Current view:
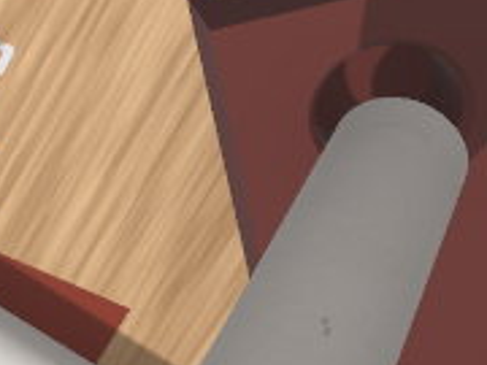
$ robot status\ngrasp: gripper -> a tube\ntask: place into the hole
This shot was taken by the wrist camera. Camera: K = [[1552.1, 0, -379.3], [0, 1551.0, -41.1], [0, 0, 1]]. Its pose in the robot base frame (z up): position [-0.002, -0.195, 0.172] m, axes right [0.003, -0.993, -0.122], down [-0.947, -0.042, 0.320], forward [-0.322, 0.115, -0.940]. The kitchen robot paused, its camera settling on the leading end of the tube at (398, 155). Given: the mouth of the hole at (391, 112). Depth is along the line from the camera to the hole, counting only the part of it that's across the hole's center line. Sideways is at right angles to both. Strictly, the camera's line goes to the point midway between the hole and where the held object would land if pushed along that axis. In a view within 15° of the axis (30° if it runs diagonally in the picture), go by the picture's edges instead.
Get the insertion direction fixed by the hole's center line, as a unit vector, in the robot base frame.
[0.00, 0.00, -1.00]
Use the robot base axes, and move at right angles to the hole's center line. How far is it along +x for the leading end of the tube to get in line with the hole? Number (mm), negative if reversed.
2.7
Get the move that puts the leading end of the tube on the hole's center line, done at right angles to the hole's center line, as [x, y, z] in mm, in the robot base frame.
[2.7, -0.5, 0.0]
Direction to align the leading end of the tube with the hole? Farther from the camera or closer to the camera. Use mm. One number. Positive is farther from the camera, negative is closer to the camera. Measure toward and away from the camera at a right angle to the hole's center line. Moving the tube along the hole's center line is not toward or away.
-1.7
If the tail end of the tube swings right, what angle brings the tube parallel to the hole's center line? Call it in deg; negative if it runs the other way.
21
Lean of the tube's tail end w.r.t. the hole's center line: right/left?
Left
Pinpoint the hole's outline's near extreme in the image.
(350, 61)
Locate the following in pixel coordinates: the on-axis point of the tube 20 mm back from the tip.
(361, 234)
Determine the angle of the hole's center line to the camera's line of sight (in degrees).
30
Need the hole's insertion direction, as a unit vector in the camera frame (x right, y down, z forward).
[0.12, -0.32, 0.94]
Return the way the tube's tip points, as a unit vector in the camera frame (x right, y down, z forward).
[0.57, -0.28, 0.78]
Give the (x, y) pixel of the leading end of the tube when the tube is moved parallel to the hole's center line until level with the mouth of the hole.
(382, 135)
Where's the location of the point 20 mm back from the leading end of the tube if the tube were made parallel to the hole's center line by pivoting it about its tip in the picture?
(474, 250)
